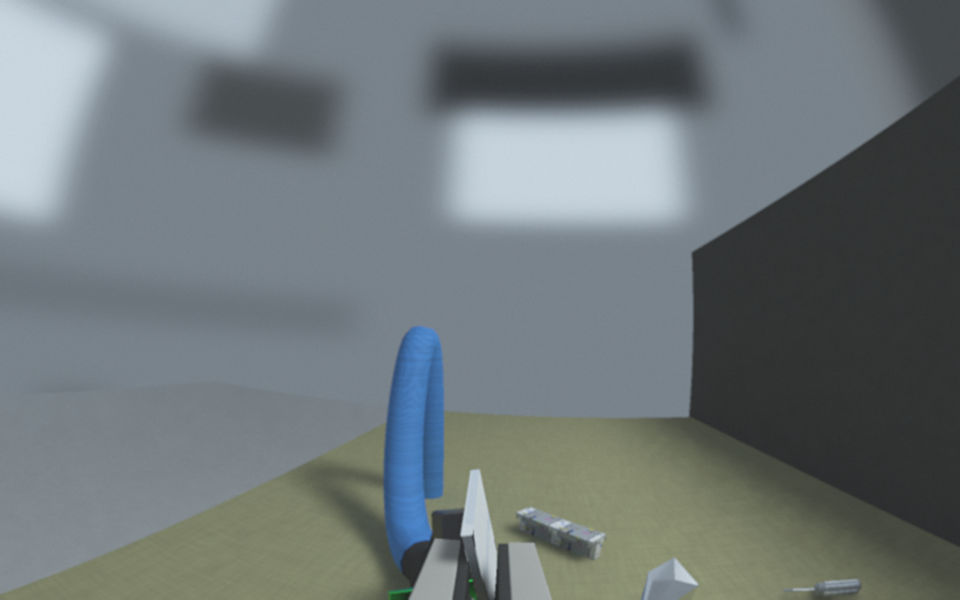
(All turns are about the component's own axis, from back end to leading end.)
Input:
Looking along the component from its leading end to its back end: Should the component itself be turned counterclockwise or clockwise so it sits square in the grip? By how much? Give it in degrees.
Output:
Counterclockwise, 13°
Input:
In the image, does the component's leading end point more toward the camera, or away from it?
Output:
Away
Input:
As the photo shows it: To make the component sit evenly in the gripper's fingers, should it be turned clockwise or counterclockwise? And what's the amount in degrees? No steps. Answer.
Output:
Clockwise, 13°
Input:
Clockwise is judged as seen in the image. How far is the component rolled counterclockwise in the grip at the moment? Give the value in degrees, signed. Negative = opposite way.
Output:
13
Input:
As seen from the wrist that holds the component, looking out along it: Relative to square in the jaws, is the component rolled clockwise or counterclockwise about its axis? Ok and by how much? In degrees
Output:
Counterclockwise, 13°
